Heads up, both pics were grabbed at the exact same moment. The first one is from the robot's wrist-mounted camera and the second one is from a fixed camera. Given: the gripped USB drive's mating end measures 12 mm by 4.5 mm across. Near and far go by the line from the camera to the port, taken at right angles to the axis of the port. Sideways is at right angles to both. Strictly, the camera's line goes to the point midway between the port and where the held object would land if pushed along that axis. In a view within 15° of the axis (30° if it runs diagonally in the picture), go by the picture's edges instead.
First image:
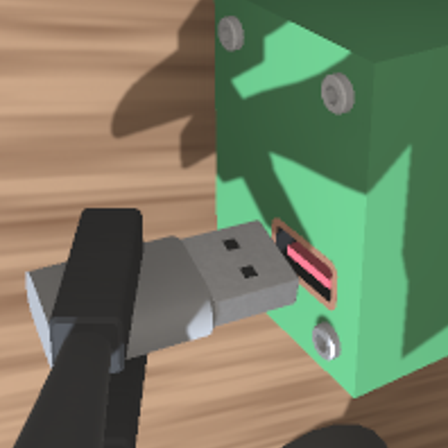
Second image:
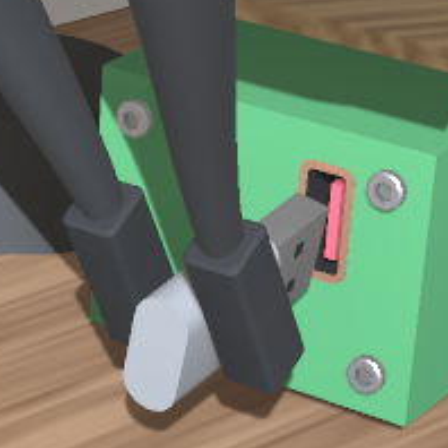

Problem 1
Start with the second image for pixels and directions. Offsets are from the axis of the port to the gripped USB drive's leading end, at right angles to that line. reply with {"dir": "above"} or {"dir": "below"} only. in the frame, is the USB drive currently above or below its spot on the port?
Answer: {"dir": "below"}
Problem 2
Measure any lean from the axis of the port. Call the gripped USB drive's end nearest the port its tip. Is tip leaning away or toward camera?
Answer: toward
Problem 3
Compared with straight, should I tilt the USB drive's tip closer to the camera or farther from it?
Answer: Farther from the camera.
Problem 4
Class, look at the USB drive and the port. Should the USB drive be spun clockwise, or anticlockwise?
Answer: anticlockwise
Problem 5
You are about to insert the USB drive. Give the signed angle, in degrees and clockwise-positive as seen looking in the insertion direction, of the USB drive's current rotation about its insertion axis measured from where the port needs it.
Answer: +11°
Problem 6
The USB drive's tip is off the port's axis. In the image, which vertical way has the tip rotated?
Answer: Up
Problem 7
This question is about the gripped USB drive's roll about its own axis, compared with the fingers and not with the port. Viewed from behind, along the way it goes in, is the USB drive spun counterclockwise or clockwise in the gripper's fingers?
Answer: clockwise
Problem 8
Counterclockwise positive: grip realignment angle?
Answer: +11°
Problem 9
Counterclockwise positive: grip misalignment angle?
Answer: -11°
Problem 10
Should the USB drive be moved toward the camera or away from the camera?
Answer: toward the camera
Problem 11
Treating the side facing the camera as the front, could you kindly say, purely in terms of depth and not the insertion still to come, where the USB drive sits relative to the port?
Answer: Behind it
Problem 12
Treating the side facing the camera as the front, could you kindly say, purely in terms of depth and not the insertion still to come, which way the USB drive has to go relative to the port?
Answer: Toward the front
